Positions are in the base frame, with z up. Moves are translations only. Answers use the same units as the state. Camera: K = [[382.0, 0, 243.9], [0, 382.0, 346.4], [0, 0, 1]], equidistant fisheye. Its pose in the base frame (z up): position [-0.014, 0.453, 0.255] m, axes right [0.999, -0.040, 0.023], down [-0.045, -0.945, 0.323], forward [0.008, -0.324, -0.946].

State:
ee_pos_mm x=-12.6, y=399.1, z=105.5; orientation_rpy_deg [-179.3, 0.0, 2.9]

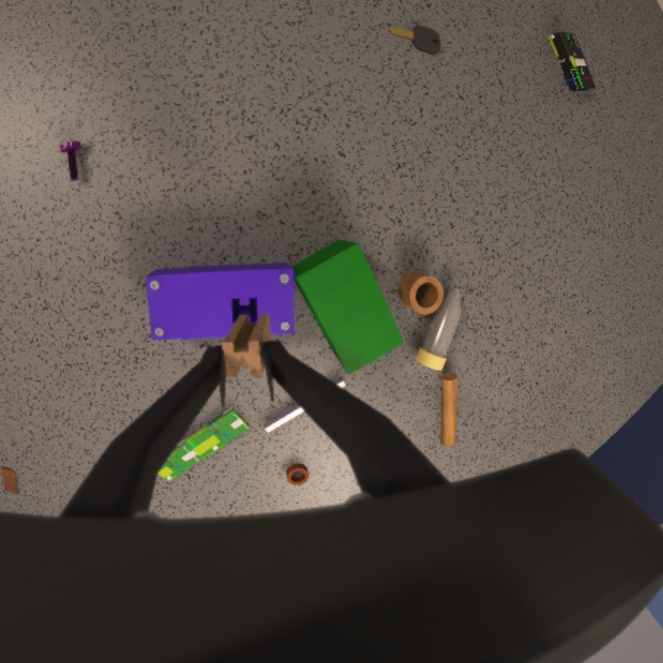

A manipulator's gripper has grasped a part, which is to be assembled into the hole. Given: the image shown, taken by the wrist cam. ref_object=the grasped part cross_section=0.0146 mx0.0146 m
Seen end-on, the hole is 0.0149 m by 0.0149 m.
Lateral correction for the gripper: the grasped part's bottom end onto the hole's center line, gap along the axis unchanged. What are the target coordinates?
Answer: x=-17.2, y=399.4, z=105.5
